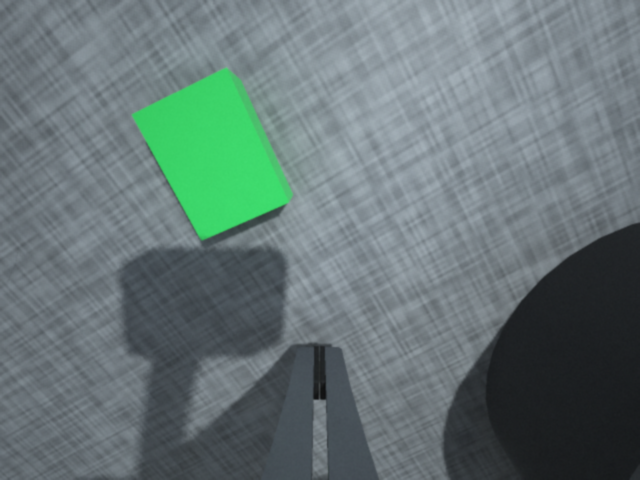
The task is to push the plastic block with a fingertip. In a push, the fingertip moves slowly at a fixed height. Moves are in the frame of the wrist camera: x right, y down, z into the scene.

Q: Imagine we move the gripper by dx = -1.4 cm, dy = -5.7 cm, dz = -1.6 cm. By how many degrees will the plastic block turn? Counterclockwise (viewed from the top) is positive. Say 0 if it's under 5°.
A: 21
